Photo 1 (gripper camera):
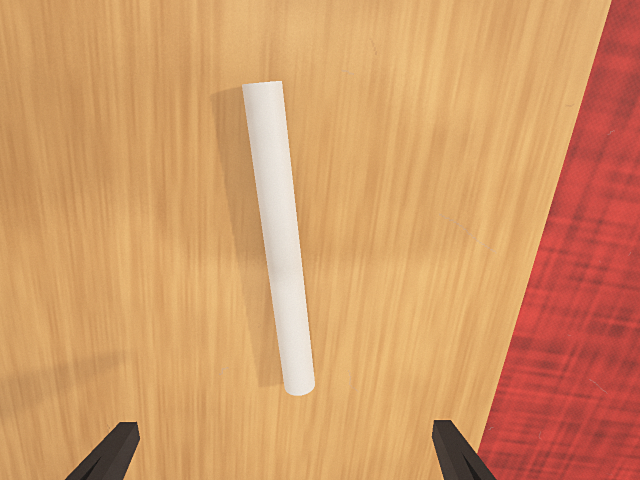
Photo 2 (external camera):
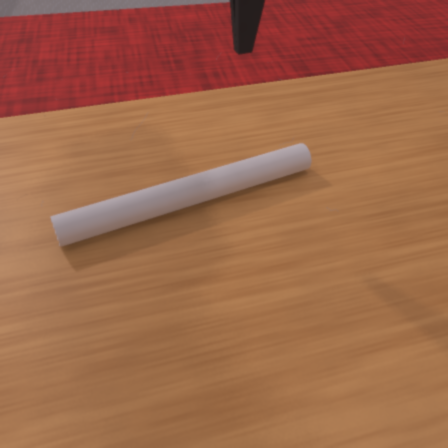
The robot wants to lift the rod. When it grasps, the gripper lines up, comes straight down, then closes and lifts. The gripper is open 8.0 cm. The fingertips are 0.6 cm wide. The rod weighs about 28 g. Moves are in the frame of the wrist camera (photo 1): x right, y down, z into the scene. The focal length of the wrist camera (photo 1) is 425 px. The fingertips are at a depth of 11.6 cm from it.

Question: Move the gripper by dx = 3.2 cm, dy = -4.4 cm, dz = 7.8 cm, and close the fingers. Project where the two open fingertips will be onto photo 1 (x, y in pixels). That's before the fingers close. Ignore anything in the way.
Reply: (281, 257) and (456, 257)

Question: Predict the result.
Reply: A finger hits the rod on the way in.

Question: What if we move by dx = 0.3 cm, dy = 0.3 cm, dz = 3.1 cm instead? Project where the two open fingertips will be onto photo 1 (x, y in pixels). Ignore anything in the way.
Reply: (185, 399) and (418, 398)

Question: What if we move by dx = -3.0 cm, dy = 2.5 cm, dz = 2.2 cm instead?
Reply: (75, 477) and (323, 475)
